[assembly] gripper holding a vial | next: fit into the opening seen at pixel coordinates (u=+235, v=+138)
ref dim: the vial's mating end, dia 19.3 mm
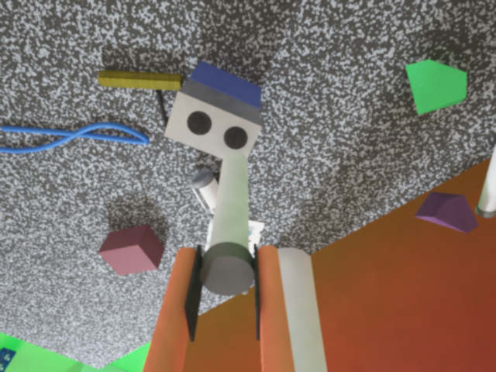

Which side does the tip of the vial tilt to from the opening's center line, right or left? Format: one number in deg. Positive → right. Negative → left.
0
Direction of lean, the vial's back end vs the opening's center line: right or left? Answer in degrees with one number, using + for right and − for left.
0
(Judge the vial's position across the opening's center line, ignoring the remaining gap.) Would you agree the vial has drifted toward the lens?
No
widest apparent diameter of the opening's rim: 24 px
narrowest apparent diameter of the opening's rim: 23 px
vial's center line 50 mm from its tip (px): (232, 195)
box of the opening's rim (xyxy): [223, 126, 247, 149]
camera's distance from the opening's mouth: 24.6 cm
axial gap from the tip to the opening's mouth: 21 mm
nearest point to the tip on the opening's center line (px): (234, 147)
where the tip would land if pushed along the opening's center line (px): (235, 152)
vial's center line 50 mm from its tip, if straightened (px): (232, 195)
